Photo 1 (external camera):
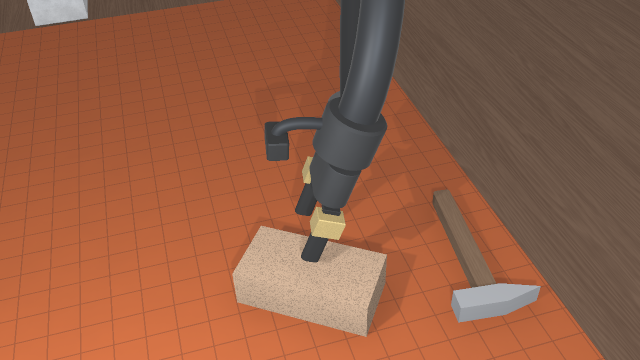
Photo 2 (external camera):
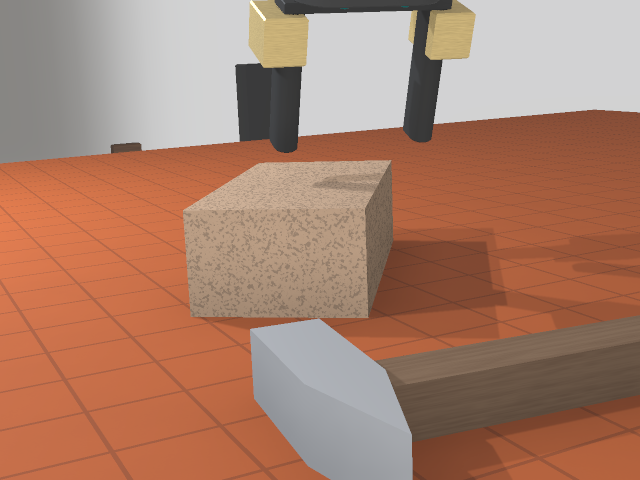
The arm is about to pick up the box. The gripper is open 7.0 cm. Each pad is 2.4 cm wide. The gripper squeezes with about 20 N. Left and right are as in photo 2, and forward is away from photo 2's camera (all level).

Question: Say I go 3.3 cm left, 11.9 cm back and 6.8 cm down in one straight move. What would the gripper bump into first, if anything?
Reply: The box
